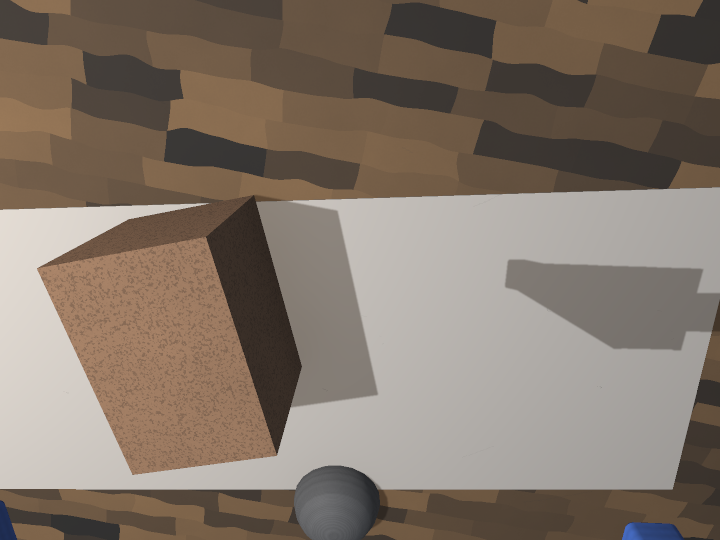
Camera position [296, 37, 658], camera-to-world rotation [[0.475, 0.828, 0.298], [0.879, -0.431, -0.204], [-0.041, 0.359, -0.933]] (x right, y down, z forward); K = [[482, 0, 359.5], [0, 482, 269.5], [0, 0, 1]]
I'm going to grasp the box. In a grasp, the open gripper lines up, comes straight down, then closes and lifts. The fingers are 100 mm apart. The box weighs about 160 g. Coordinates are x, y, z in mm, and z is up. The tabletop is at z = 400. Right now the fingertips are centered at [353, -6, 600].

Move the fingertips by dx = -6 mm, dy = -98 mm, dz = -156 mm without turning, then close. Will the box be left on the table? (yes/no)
no
